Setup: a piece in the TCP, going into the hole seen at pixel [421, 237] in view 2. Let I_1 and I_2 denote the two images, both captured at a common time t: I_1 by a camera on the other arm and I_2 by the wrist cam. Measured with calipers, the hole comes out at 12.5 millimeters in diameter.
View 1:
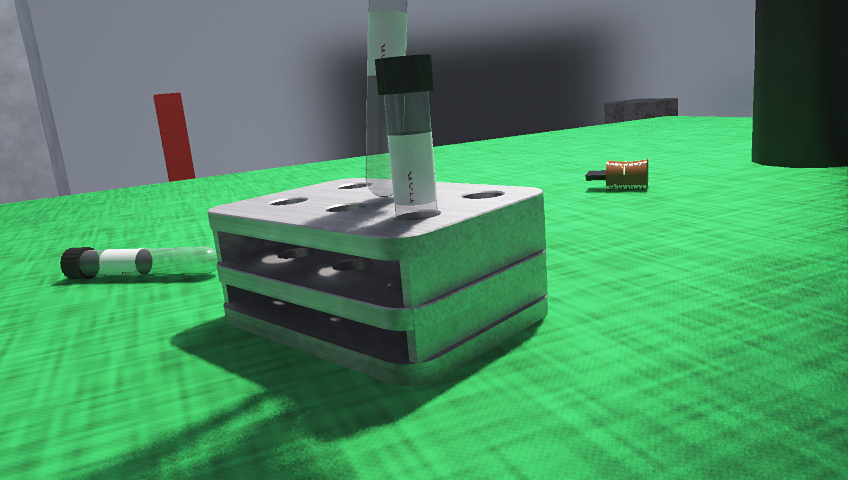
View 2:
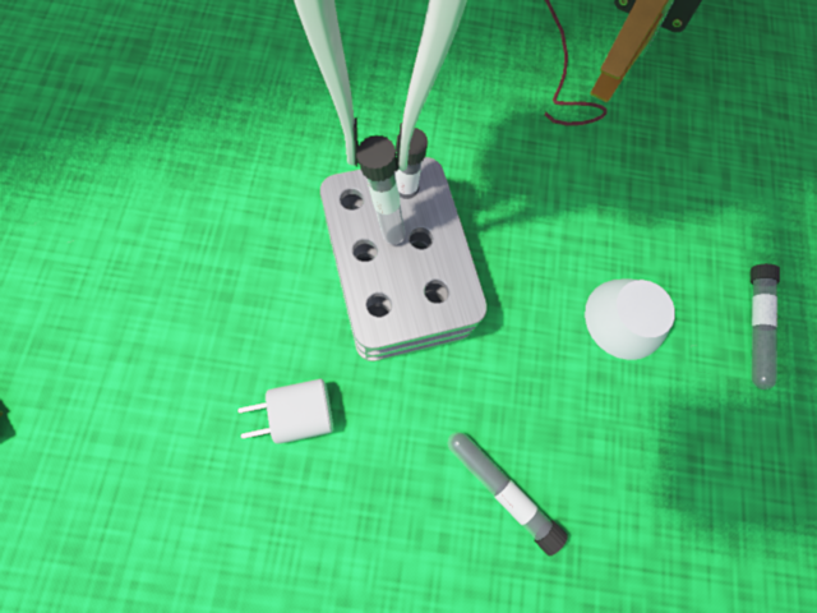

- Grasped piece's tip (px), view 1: (383, 196)
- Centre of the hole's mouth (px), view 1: (345, 207)
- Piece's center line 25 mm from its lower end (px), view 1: (385, 116)
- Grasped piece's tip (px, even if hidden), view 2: (394, 237)
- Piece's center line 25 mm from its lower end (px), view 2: (389, 214)
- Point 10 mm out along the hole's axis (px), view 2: (423, 229)
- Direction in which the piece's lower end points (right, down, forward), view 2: [0.07, 0.29, 0.95]
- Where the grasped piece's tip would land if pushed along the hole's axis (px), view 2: (394, 238)
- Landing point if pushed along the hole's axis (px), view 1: (383, 199)
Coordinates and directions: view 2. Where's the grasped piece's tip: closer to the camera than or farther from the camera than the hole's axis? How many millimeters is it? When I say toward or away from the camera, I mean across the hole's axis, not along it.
2.7 mm closer
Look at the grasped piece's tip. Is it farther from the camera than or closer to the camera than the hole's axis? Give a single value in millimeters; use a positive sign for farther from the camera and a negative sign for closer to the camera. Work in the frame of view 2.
-2.7
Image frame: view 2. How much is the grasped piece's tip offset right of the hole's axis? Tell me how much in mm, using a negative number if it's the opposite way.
-13.4
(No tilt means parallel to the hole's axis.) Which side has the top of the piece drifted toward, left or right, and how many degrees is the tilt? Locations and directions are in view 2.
Left, 7.7°
